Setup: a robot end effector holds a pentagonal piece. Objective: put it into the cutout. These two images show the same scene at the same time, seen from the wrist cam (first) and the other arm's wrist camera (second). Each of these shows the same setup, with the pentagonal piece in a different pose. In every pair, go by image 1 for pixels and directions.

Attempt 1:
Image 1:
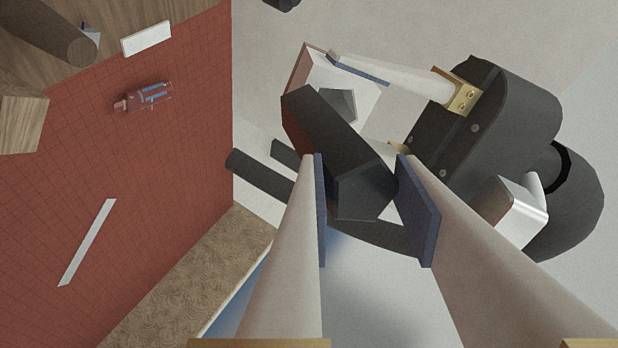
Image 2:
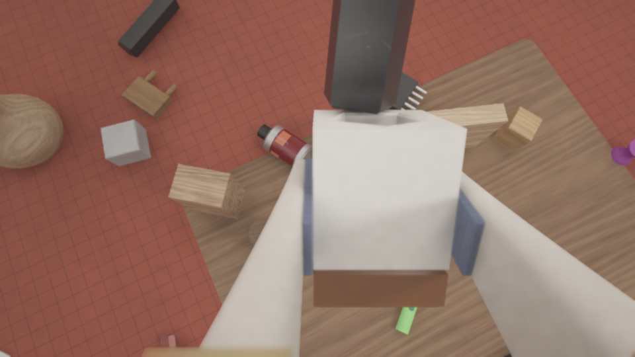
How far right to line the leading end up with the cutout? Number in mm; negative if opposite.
15
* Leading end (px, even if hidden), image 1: [301, 108]
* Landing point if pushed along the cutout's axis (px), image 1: [300, 106]
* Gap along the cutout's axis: 2 mm

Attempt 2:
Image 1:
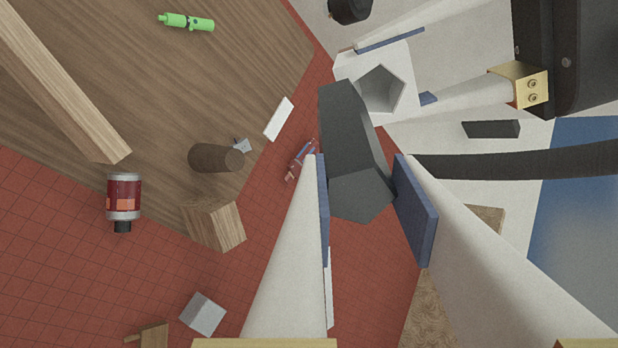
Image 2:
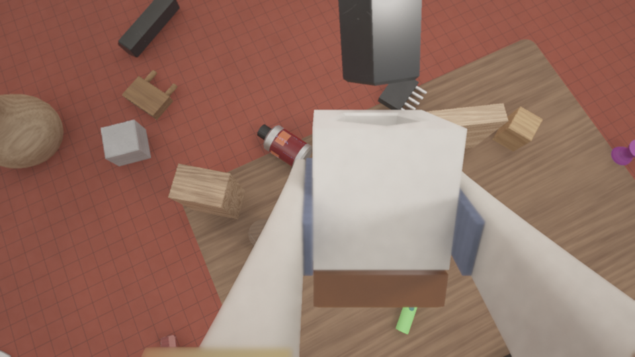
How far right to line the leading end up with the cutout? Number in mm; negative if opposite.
20
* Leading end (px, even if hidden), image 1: [338, 101]
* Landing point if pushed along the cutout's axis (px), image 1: [339, 95]
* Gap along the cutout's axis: 10 mm

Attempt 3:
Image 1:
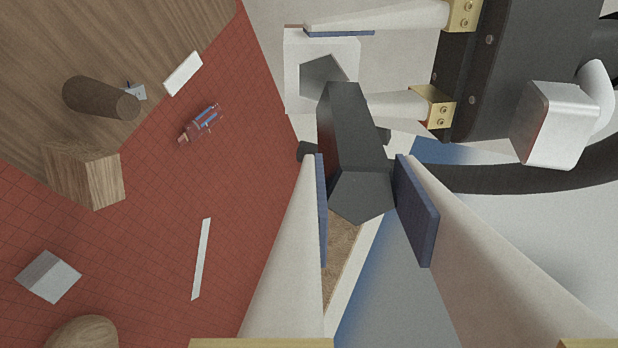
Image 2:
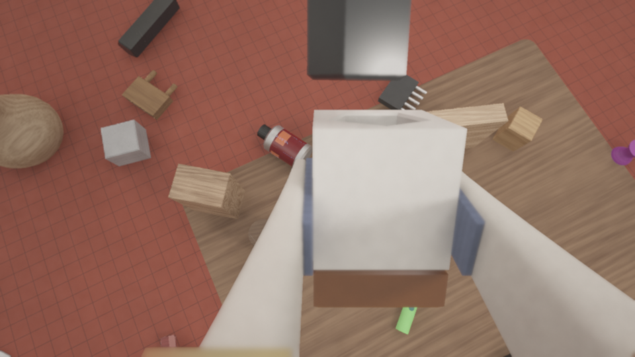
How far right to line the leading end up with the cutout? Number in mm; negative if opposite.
-7
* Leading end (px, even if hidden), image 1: [340, 101]
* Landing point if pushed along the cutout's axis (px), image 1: [338, 93]
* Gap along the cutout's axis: 11 mm
